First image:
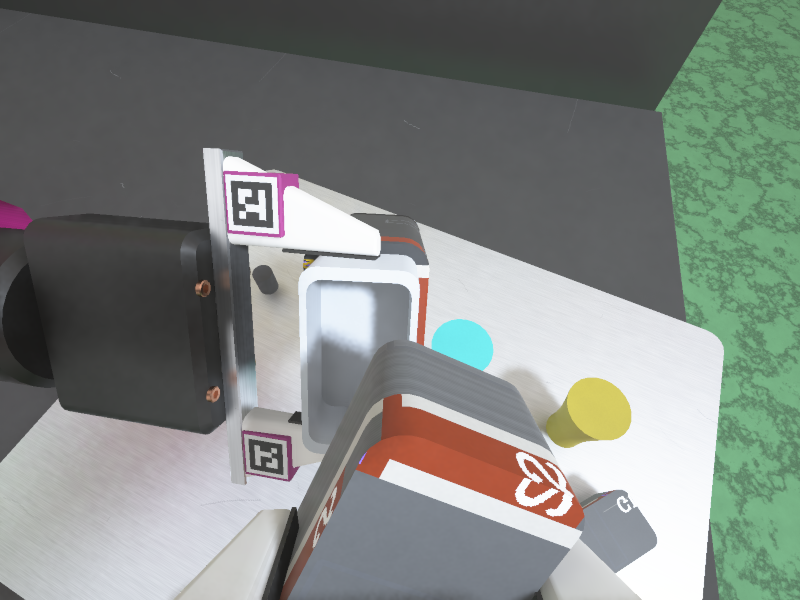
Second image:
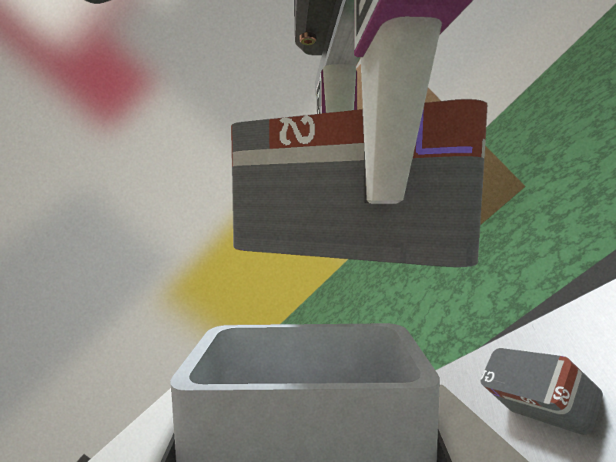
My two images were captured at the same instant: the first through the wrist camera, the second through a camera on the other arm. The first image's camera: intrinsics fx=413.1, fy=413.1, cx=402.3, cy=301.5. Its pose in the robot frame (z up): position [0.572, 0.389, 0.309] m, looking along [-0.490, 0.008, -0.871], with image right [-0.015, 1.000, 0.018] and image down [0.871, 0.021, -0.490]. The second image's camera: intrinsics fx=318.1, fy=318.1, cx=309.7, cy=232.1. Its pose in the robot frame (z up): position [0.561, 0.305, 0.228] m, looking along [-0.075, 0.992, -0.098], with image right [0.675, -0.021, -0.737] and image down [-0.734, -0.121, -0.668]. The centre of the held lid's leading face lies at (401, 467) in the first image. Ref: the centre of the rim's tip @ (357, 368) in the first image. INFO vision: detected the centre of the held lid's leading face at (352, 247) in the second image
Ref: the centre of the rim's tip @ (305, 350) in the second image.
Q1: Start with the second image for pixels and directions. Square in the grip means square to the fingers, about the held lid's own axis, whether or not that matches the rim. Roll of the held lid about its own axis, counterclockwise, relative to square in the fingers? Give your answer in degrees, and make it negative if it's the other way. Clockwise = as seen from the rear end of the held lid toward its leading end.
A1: -27

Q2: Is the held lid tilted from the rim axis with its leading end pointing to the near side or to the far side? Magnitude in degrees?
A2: 1° to the near side

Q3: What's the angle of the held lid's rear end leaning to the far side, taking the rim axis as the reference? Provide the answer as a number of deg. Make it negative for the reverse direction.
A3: +1

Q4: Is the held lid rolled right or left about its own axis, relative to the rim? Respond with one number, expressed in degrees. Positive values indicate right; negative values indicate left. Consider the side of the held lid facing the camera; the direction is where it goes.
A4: -22

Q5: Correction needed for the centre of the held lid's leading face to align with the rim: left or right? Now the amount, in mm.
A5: 12 mm left

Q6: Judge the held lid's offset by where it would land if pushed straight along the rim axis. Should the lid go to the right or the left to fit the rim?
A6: It should go to the left.

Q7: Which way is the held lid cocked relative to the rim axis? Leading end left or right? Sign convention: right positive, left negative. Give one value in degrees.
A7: -1

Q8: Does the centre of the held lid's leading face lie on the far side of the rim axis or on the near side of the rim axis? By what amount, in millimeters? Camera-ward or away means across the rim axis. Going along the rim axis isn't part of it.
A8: 13 mm to the far side

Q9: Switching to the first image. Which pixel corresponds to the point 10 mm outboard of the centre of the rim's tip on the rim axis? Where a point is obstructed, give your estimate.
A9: (353, 387)

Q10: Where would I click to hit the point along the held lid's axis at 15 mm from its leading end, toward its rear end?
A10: (402, 521)

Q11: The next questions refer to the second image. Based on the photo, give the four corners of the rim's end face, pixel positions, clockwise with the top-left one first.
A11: (211, 325), (402, 323), (447, 387), (161, 390)

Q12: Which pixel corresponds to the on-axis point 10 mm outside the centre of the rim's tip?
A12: (305, 310)

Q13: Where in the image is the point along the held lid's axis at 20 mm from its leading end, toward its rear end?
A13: (353, 173)

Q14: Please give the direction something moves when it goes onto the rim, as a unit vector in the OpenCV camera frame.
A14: [0.02, 0.99, 0.12]

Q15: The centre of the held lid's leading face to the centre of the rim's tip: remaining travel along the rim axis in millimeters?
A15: 23 mm

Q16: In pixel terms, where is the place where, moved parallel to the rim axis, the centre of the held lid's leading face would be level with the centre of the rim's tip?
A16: (352, 327)

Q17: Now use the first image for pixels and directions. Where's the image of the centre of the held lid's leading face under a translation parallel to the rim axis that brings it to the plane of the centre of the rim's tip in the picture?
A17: (401, 412)

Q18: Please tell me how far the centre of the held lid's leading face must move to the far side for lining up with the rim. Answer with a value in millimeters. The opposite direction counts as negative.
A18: -12

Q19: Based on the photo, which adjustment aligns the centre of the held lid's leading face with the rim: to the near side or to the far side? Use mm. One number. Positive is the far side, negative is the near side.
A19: -12
